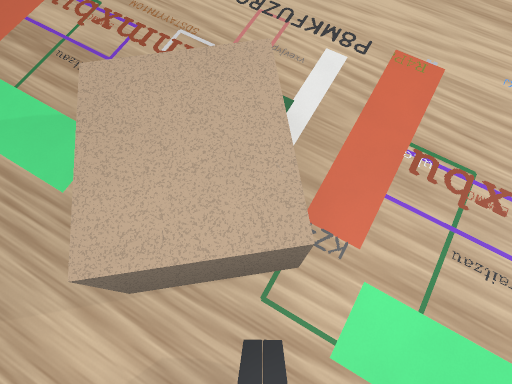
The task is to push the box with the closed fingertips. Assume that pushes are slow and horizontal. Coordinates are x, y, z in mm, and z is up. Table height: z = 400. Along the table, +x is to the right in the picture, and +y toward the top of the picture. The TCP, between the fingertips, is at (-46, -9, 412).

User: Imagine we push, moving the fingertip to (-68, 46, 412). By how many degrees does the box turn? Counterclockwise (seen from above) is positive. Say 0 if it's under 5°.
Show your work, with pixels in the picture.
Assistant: The push goes from (262, 351) to (216, 223).
In the picture, it goes mostly up.
The center of mass is at (196, 172). Projected to the push's height, it's at (202, 184).
The push's line passes through the center of mass.
Pushing up, through the center of mass, slides it with almost no turn.
Answer: 0

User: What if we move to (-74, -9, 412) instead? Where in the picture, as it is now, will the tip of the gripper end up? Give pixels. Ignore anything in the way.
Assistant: (196, 352)
